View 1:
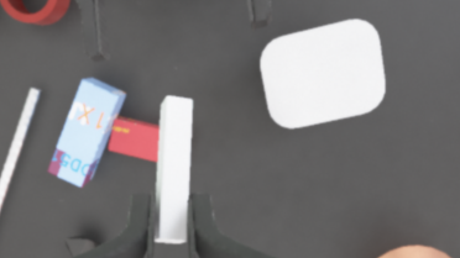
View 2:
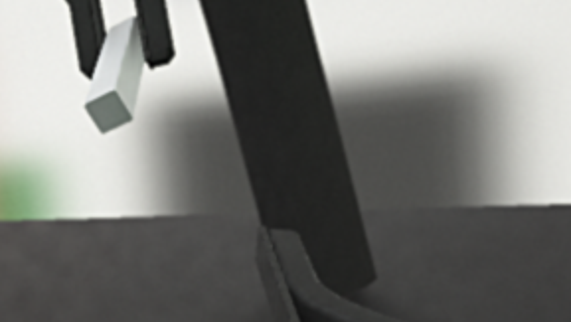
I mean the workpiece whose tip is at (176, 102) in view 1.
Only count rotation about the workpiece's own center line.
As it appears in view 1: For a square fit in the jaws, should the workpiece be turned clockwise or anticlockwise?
anticlockwise
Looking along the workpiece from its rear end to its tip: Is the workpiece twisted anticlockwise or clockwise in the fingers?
clockwise
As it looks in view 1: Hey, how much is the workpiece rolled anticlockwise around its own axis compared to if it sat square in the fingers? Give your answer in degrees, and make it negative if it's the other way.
-15
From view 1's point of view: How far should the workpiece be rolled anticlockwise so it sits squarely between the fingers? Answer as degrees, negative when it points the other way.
+15
